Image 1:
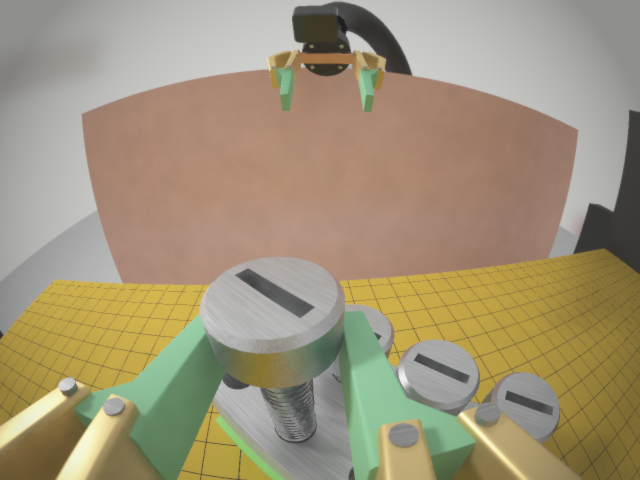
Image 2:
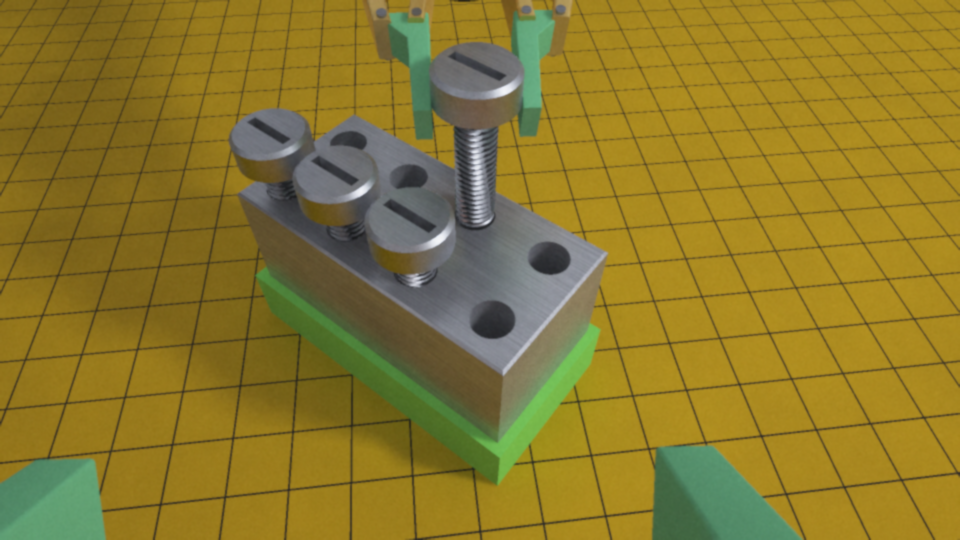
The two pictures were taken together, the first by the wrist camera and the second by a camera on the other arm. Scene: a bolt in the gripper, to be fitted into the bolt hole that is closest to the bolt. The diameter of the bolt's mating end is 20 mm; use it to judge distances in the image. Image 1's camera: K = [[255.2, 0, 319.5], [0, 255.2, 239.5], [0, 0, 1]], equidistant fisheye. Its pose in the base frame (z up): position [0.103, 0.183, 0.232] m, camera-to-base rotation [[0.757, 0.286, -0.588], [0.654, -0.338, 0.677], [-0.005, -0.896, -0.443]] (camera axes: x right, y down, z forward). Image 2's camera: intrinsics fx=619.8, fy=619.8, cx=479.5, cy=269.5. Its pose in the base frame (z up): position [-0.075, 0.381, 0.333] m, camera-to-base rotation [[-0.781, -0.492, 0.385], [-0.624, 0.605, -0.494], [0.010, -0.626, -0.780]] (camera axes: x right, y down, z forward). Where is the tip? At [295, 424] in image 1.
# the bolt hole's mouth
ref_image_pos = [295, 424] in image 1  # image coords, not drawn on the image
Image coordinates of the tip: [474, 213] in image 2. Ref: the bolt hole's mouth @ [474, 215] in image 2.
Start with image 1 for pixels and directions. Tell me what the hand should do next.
It's lined up and straight, so slide it straight in.
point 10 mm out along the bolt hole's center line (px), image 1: [293, 417]
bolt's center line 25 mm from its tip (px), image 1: [290, 402]
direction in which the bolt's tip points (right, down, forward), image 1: [0.01, 0.90, 0.44]
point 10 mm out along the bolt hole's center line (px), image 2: [475, 201]
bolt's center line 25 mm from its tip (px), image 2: [475, 176]
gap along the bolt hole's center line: 0.12 cm
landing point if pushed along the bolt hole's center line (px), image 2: [474, 215]
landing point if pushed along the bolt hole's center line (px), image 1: [295, 425]
